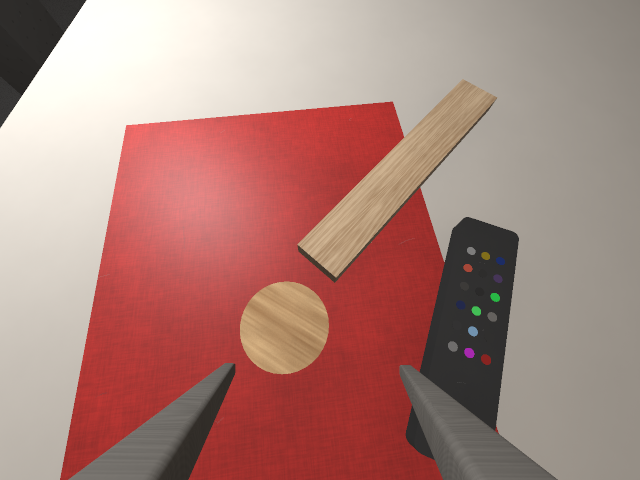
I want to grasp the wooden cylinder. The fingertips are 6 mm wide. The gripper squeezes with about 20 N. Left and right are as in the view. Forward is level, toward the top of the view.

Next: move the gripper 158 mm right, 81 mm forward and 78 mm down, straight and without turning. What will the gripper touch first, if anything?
The remote

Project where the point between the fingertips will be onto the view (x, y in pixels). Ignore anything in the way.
(499, 262)

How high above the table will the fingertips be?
7 mm

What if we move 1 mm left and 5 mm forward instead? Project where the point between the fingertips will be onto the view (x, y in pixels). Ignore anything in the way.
(316, 357)

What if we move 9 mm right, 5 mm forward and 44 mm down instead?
(331, 357)

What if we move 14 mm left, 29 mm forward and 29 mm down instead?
(296, 316)

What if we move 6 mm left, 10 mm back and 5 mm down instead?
(305, 391)

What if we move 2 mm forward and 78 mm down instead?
(317, 362)

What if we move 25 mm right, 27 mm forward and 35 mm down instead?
(357, 320)

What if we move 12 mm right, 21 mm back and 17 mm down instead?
(340, 411)
